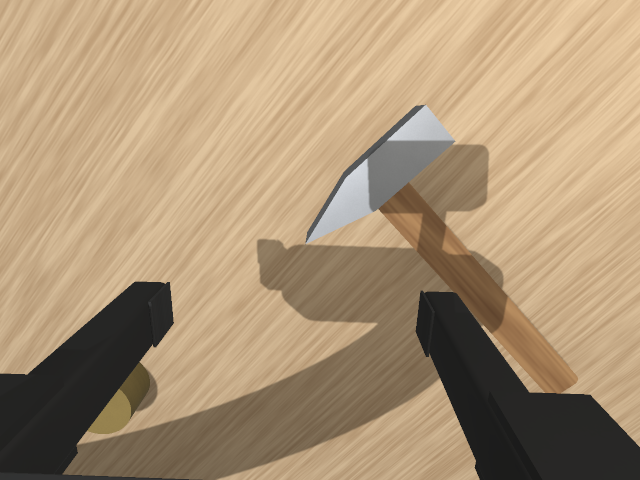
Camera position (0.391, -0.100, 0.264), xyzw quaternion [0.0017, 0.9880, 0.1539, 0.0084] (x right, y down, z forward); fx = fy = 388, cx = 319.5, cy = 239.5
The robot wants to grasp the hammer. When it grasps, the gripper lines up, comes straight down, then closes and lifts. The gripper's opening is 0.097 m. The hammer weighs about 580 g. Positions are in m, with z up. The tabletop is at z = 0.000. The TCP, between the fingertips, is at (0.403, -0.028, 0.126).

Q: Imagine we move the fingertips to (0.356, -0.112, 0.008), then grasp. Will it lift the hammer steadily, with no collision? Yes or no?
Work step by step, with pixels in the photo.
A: Open fingertips: (304, 91) and (461, 96)
Their height above the table: 0.008 m
Way in: clear.
The fingers overlap it by 0.020 m from their tips.
They only catch its edge, so the first finger pushes it aside.
Answer: No

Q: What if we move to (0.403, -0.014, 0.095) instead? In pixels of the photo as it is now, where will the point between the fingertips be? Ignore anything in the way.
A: (300, 302)

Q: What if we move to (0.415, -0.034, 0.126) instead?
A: (263, 291)

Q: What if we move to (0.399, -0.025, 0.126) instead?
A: (304, 313)

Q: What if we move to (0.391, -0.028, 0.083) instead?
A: (326, 266)
